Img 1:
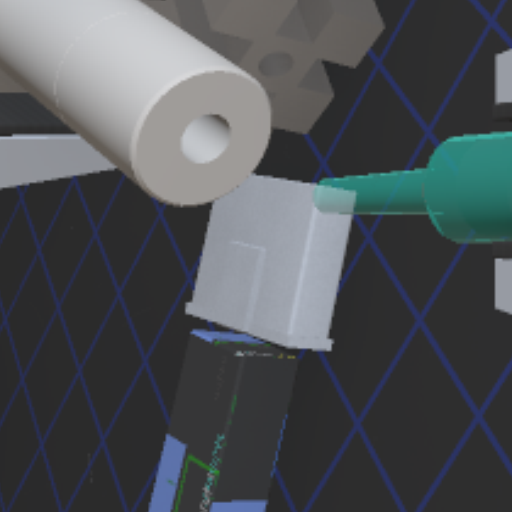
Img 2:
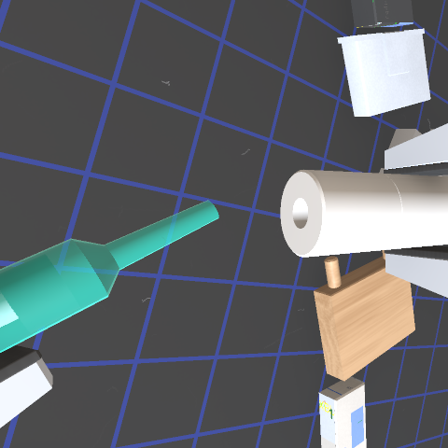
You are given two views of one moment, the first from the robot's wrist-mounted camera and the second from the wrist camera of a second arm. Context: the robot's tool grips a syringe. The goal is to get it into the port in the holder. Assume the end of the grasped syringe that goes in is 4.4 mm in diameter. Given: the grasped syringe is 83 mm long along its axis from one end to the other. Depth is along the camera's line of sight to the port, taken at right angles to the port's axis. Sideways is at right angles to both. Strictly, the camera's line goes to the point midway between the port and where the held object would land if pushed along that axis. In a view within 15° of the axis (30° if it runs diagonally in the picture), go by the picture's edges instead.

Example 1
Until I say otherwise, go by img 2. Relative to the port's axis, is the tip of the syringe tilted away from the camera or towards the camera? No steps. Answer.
Towards
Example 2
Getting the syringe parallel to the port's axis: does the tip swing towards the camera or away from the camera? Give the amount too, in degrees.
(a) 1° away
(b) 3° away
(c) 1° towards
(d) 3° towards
b
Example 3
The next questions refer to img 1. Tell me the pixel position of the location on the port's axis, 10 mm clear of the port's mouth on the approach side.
[258, 177]
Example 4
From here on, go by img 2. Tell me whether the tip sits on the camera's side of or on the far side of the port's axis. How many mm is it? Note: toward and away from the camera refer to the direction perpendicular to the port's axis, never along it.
Far side, 7 mm
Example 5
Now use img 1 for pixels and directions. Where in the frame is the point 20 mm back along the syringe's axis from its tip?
[470, 189]
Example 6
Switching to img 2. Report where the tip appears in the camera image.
[213, 209]
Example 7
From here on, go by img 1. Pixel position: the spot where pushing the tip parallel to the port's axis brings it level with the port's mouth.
[260, 148]
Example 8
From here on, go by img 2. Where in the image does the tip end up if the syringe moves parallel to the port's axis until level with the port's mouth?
[282, 208]
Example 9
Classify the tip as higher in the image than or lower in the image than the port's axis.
Higher
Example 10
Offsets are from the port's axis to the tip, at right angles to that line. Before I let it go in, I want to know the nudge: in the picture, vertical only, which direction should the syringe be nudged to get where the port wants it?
Down
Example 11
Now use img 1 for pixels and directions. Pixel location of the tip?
[326, 196]
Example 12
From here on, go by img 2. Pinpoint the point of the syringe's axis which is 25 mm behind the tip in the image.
[41, 290]
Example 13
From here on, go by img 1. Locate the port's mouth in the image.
[206, 138]
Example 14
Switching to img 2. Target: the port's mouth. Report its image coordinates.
[300, 213]
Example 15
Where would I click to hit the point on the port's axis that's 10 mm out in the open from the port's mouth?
[244, 214]
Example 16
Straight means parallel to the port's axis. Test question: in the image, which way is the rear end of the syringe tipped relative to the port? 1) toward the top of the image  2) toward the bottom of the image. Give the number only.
2
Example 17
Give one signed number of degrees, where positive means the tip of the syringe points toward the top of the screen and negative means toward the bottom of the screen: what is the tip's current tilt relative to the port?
26
